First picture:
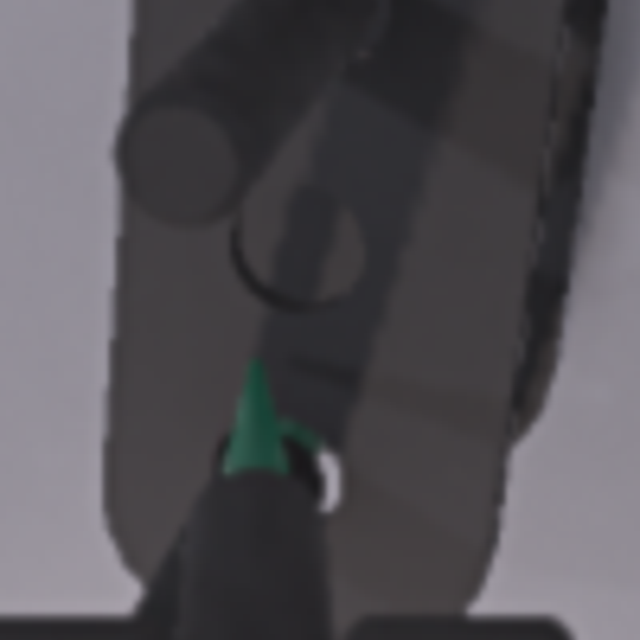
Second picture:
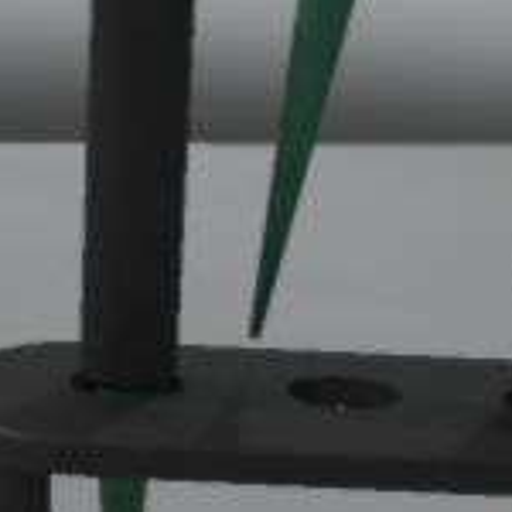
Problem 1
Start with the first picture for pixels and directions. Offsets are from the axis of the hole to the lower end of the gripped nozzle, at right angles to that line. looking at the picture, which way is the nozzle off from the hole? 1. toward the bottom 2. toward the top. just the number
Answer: 1
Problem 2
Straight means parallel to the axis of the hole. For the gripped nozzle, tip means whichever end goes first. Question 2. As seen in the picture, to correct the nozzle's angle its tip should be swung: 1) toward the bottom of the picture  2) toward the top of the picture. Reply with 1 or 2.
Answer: 2
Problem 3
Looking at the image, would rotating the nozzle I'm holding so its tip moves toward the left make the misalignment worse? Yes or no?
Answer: Yes
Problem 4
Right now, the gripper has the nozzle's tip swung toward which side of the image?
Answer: Left
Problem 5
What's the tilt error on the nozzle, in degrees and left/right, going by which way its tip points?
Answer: 12.8° left
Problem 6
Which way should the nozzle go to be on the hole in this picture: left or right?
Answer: right
